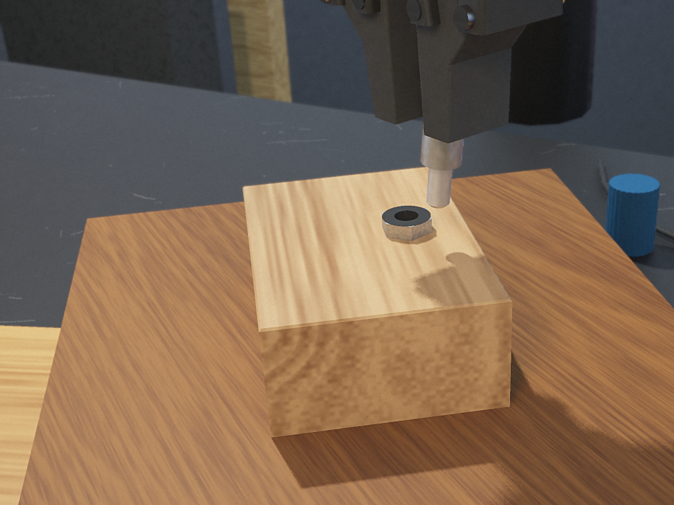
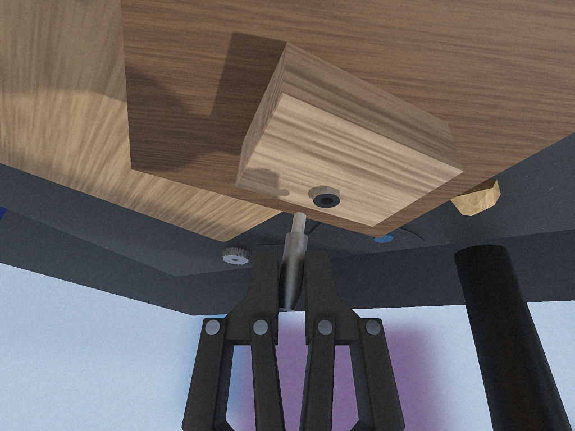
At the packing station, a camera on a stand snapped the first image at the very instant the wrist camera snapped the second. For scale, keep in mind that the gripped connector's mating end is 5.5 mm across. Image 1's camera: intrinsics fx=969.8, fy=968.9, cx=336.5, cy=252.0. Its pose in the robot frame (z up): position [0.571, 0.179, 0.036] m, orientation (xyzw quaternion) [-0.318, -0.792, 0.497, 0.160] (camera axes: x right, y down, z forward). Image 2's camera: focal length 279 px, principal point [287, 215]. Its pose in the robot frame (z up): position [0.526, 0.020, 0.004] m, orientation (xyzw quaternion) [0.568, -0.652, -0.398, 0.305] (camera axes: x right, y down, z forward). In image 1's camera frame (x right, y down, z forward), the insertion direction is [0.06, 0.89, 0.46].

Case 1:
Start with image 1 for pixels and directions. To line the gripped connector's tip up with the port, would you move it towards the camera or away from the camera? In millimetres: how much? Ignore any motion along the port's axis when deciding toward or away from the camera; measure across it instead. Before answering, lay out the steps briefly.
Image 1: tip at [437, 204], port at [406, 215]
Image 2: tip at [300, 213], port at [326, 201]
Let g be the gap along the axis, d the offset away from image 1's camera, and s the offset to the right in image 1
s ≈ 7.5 mm
In image 1 it looks 2.4 mm out along the axis: 0.91 g + 0.42 d - 0.01 s = 2.4
In image 2 it looks -11.6 mm across the axis (right is positive): 0.73 d - 0.69 s = -11.6
Solving: g = 6.8 mm, d = -8.8 mm
=> Away, 8.8 mm
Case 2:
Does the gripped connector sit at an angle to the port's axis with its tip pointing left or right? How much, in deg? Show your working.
Tip at [437, 204]
10 mm back along its center line: [440, 165]
If it were straight, that would be at [437, 164]
The difference has a component of 3.7 px right
At about 4.41 px/mm, that's 3.7 / 4.41 = 0.8 mm
Its tail end leans asin(0.8 / 10) = 5° that way, so its tip points left
=> Left, 5 degrees
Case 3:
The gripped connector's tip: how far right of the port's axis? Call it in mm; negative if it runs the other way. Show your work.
Tip at [437, 204], port at [406, 215]
Gap along the axis ≈ 6.8 mm
Pushed straight in, it lands at [438, 230]
Its miss has a component of 31.4 px right
Scale that way ≈ 4.17 px/mm
Offset = 31.4 / 4.17 = 7.5 mm
=> +7.5
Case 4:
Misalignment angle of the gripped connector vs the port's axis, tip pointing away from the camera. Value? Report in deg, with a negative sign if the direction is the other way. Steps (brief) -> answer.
Tip at [437, 204]
10 mm back along its center line: [440, 165]
If it were straight, that would be at [437, 164]
The difference has a component of 0.8 px towards the camera
At about 1.66 px/mm, that's 0.8 / 1.66 = 0.5 mm
Its tail end leans asin(0.5 / 10) = 3° that way, so its tip points away from the camera
=> +3
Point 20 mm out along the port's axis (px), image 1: [403, 139]
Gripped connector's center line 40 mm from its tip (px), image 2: [287, 306]
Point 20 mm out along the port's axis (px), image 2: [327, 241]
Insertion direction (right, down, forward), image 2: [0.05, -0.87, 0.50]
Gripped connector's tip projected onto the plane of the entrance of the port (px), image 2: [300, 200]
